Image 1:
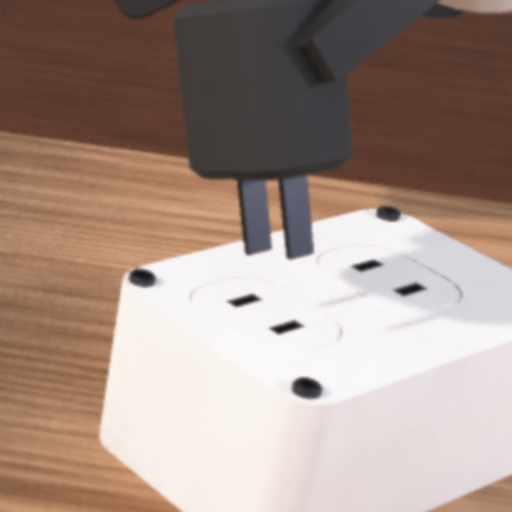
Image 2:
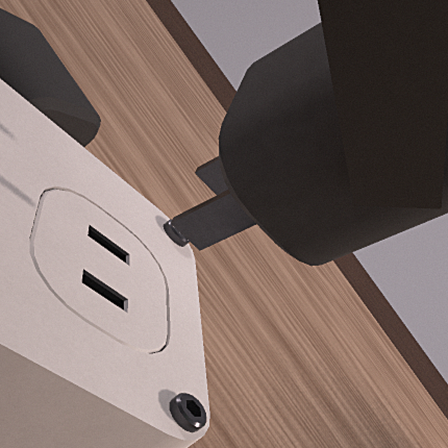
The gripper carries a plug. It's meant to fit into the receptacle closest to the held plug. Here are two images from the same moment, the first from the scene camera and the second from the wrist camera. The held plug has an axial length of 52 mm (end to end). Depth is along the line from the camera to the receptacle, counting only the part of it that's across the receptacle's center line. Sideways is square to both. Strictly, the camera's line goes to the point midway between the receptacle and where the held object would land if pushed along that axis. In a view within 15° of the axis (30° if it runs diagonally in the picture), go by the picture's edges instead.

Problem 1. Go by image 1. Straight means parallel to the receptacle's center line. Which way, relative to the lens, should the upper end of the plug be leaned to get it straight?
Toward the lens
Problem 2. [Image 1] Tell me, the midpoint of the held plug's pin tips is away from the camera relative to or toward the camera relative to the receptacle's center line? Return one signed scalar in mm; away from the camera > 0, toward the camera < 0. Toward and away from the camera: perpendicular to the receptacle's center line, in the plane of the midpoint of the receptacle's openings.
-4.4
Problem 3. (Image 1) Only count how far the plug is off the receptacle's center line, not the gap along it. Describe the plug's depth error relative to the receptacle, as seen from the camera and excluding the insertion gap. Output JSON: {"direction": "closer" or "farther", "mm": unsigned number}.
{"direction": "closer", "mm": 4.4}
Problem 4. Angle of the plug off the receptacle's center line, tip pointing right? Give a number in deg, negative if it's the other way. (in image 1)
17
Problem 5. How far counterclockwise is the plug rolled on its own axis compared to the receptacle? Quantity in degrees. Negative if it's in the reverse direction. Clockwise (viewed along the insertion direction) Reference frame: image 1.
-4
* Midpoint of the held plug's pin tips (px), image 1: (279, 255)
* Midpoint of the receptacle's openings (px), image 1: (265, 313)
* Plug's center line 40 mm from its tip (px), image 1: (259, 56)
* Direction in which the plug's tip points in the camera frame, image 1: [0.14, 0.97, 0.20]
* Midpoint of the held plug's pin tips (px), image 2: (196, 208)
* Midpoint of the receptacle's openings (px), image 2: (107, 267)
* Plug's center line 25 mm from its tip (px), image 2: (321, 145)
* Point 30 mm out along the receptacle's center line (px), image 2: (253, 149)
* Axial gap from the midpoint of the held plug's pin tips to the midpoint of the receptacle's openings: 15.9 mm
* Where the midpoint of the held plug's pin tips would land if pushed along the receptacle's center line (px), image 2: (123, 267)
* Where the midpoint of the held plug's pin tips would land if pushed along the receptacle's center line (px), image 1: (265, 323)
